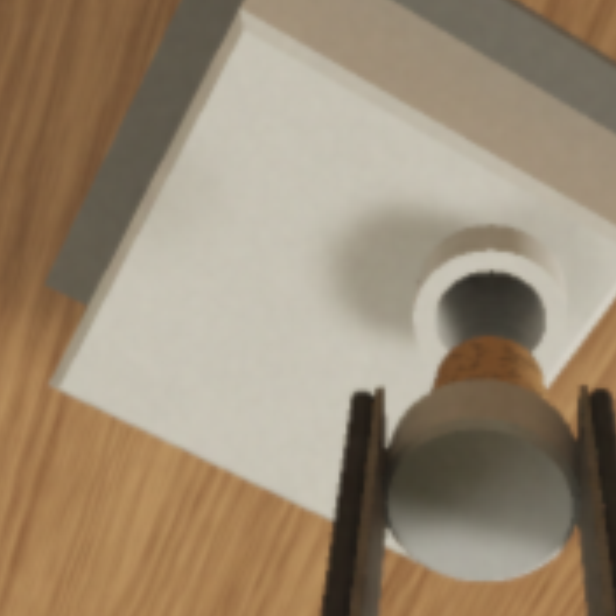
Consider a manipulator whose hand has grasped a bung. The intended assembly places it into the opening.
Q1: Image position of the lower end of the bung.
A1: (489, 384)
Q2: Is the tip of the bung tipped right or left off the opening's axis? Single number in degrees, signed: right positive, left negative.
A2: 2
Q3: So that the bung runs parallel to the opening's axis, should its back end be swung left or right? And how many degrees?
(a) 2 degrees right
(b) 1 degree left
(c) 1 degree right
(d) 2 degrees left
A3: a
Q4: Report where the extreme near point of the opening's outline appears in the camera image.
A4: (491, 270)
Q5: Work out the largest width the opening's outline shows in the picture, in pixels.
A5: 112
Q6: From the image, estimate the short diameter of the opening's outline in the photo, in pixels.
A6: 98
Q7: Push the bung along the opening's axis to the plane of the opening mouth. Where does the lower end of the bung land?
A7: (491, 291)
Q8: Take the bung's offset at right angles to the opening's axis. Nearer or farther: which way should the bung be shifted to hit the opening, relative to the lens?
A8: Farther
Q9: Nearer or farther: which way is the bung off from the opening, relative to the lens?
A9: Nearer
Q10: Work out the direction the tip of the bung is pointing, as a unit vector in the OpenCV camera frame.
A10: [0.06, -0.52, 0.85]
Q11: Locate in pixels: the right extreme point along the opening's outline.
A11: (546, 321)
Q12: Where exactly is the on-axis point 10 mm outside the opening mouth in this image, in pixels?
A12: (489, 351)
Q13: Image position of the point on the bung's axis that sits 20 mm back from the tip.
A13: (483, 462)
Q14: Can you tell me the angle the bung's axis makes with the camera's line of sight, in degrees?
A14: 30
